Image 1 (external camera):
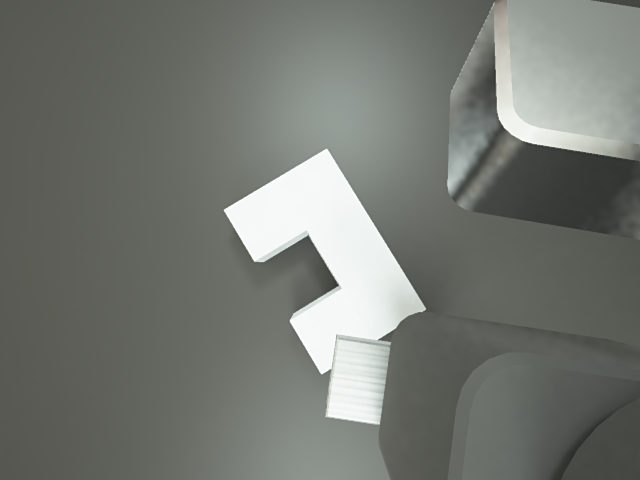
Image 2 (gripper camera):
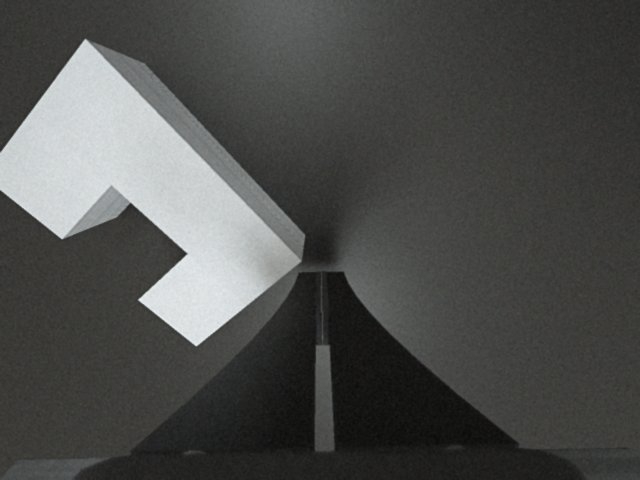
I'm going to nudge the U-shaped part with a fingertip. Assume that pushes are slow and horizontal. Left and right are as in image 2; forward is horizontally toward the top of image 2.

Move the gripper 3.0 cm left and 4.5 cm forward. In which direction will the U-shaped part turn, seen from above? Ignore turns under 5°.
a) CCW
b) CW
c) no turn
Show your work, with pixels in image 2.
The push goes from (321, 288) to (232, 171).
In image 2, it goes mostly up.
The center of mass is at (176, 205).
The push's line passes right of the center of mass.
Pushing up, right of the center of mass, turns it counterclockwise.
Answer: a

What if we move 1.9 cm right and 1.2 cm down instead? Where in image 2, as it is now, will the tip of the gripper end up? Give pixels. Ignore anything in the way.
(365, 274)

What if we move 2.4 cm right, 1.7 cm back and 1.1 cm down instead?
(375, 309)

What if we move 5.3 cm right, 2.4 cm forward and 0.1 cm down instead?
(467, 229)

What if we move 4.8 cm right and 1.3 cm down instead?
(432, 273)

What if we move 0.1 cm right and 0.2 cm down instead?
(324, 286)

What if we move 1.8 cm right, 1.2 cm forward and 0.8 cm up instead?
(374, 268)
